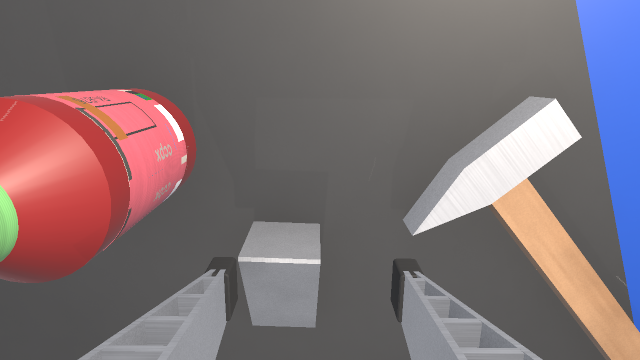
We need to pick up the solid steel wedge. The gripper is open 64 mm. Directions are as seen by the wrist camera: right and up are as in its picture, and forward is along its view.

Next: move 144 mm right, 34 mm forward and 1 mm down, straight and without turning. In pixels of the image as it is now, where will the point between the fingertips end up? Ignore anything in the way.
(603, 265)

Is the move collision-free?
No.
